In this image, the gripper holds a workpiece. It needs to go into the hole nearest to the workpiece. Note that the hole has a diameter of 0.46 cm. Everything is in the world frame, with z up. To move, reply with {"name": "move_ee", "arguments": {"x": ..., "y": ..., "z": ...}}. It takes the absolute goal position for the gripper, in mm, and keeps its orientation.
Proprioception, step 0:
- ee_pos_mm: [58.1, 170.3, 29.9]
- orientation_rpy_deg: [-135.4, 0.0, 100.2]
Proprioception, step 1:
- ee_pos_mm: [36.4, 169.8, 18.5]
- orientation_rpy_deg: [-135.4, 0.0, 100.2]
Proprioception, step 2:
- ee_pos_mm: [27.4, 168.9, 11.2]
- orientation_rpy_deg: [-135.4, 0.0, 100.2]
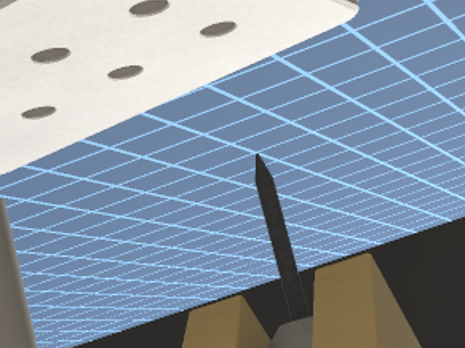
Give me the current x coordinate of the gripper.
27.4
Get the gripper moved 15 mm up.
{"name": "move_ee", "arguments": {"x": 27.4, "y": 168.9, "z": 26.2}}
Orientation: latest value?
[-135.4, 0.0, 100.2]
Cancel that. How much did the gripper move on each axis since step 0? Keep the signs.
[-30.7, -1.4, -18.7]
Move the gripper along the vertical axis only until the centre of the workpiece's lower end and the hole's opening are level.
{"name": "move_ee", "arguments": {"x": 27.4, "y": 168.9, "z": -5.0}}
